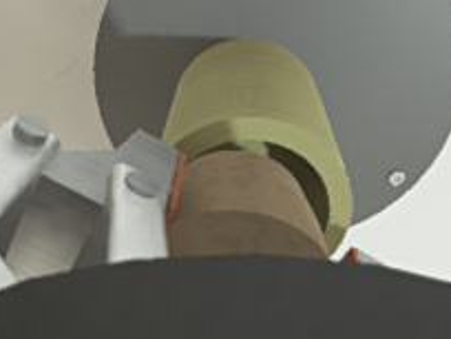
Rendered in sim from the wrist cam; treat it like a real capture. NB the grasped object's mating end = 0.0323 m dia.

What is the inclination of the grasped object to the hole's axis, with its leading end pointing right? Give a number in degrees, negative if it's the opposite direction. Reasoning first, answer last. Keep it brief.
Leading end at (234, 212)
10 mm back along its center line: (233, 244)
If it were straight, that would be at (233, 243)
The difference has a component of 0.5 px left
At about 5.51 px/mm, that's 0.5 / 5.51 = 0.1 mm
Its back end leans asin(0.1 / 10) = 1° that way, so its leading end points right
Answer: 1
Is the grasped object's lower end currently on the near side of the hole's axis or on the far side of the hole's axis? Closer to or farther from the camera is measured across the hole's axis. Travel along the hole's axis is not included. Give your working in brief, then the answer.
Leading end at (234, 212), hole at (249, 213)
Gap along the axis ≈ 3.0 mm
Pushed straight in, it lands at (234, 204)
Its miss has a component of 8.8 px to the near side
Scale that way ≈ 4.18 px/mm
Offset = 8.8 / 4.18 = 2.1 mm
Answer: near side
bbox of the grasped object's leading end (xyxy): [163, 150, 305, 266]
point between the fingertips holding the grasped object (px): (236, 251)
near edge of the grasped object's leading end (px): (233, 150)
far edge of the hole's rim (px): (248, 276)
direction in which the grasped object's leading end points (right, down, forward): [0.02, -0.58, 0.82]
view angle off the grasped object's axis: 35°
